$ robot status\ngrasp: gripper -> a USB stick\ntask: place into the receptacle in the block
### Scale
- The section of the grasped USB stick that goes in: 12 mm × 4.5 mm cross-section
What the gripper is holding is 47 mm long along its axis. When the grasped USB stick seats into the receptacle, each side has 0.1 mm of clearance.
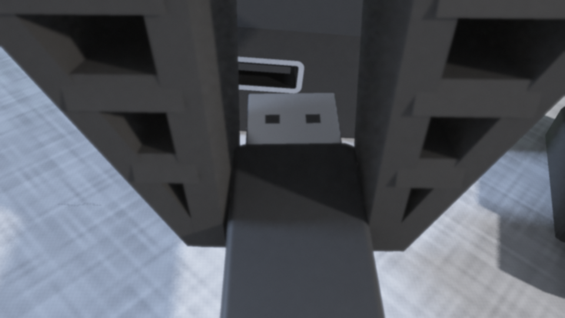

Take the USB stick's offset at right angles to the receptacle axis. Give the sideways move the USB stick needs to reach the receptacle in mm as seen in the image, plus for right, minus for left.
-4.6 mm
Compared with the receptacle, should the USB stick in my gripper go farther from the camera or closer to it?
It should go farther from the camera.
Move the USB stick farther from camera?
Yes
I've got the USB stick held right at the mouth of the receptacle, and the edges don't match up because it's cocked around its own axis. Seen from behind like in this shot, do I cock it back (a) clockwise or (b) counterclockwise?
a
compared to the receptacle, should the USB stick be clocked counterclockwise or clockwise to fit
clockwise
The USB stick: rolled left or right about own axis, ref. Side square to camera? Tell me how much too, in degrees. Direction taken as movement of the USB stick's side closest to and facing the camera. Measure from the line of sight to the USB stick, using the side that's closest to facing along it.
Right, 3°
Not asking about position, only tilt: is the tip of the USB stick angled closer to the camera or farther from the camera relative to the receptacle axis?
Closer
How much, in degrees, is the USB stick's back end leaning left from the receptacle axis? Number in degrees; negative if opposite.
-1
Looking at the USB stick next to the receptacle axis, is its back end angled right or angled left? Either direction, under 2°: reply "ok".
ok
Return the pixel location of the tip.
(291, 105)
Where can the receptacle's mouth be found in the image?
(262, 75)
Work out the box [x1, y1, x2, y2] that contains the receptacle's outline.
[227, 60, 299, 89]
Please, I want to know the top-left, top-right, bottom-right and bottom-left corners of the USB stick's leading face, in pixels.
(248, 92), (334, 91), (332, 116), (250, 117)
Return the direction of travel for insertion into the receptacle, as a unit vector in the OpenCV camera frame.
[0.00, -0.68, 0.74]
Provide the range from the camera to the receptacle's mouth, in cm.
8.3 cm
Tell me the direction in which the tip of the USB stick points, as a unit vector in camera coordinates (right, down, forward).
[-0.01, -0.71, 0.71]
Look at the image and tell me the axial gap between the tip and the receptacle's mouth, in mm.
15.7 mm
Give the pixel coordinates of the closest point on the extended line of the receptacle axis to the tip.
(258, 132)
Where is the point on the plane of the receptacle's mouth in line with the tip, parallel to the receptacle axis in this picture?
(290, 49)
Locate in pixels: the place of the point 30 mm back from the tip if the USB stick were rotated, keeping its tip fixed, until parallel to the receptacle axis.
(294, 292)
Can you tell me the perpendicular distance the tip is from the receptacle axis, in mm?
6.9 mm
